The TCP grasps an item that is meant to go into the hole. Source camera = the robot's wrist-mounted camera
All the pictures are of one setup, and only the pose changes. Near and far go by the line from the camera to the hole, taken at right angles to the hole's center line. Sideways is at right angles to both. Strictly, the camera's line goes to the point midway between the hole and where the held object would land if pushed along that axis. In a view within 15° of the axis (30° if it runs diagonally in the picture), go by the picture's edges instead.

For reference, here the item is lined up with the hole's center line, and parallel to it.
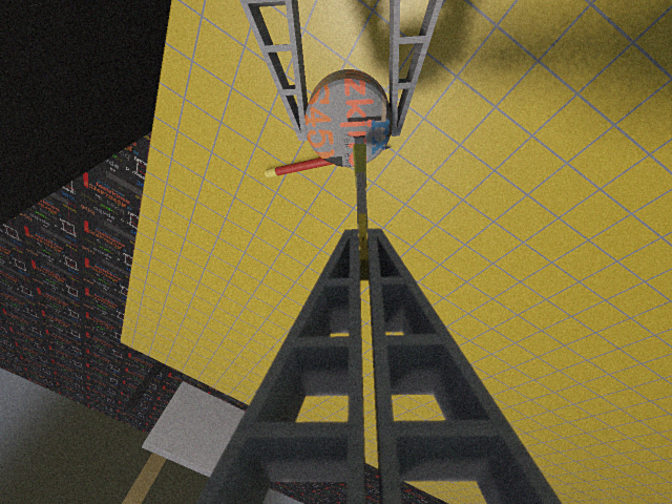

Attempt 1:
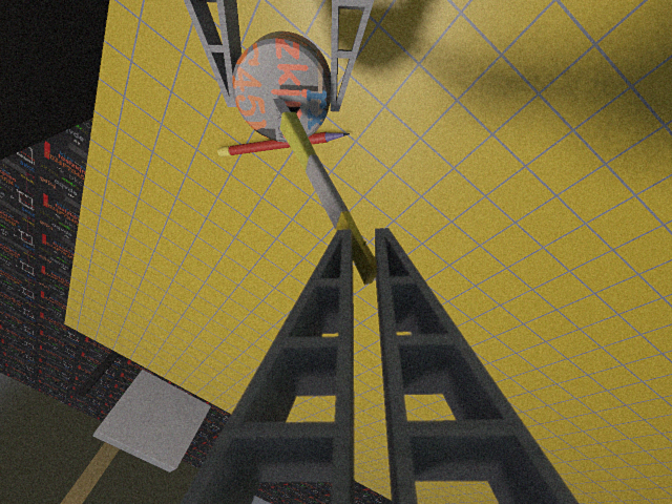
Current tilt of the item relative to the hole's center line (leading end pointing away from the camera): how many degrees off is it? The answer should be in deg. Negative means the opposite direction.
-1

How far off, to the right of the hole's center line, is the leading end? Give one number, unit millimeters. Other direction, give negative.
-8

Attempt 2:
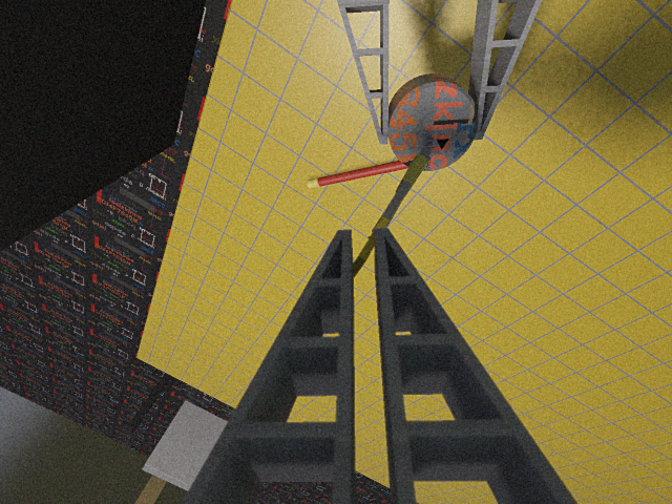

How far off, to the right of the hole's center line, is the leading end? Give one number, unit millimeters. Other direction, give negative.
-9

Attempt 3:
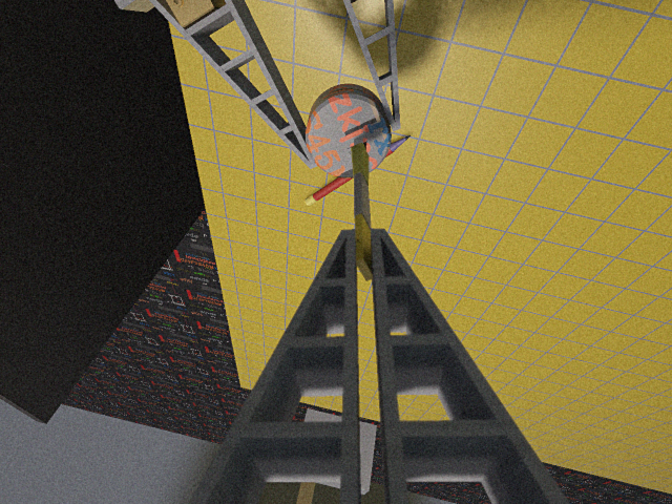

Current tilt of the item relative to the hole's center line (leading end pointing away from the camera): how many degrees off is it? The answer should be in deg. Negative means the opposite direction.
0

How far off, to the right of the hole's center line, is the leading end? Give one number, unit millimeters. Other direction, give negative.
-1

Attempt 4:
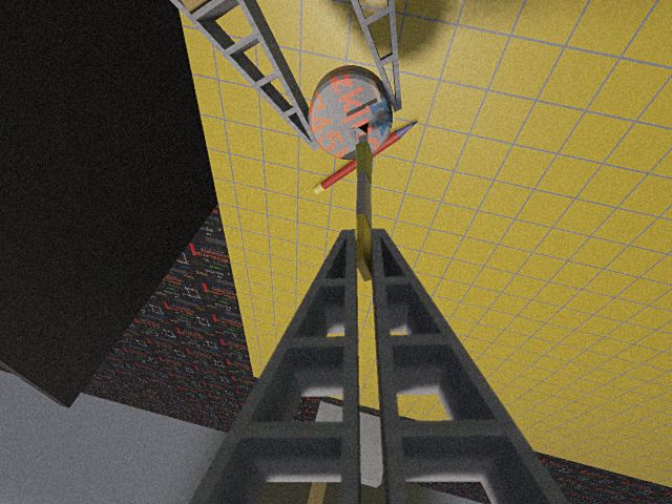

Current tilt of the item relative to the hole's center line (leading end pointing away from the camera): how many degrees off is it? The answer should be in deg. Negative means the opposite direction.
-1

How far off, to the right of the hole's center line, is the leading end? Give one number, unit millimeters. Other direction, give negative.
-1

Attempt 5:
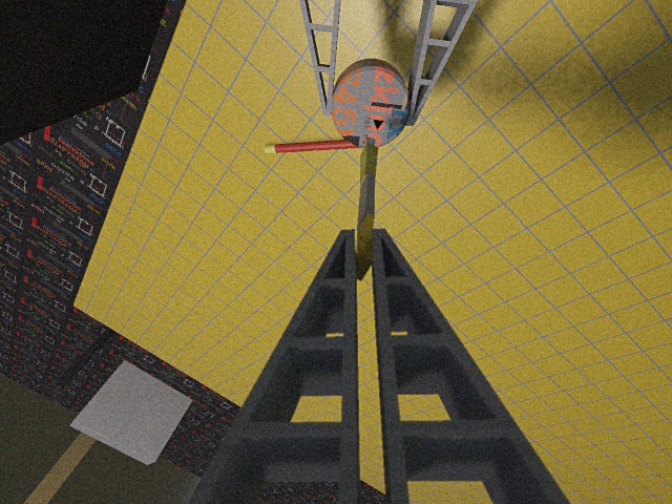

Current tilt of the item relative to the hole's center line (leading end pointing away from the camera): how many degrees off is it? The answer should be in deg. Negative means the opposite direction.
+1

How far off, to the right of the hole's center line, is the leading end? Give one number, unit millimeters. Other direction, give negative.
-5

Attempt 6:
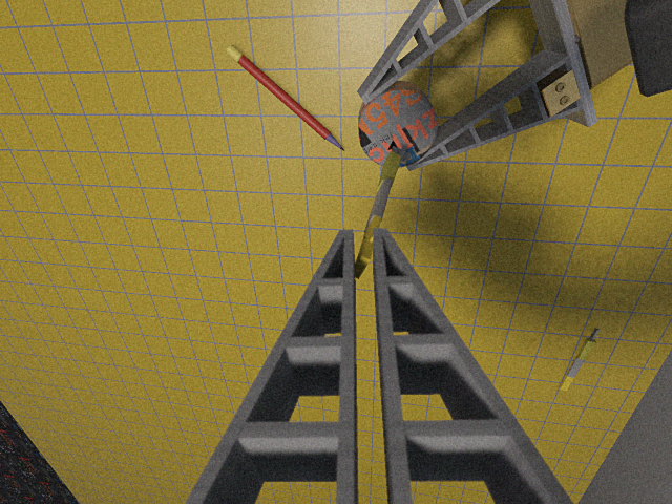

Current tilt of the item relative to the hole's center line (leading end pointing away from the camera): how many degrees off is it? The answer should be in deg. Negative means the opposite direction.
+7

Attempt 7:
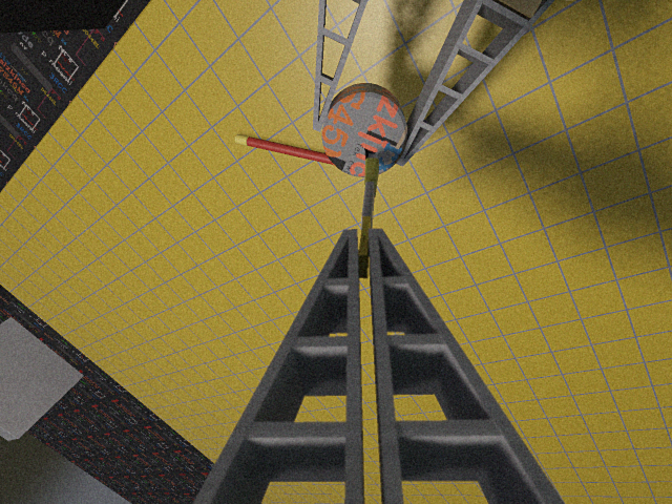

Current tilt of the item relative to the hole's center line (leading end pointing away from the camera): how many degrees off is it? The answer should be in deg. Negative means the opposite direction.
+4

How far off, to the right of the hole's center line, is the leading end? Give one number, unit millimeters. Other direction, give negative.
+2
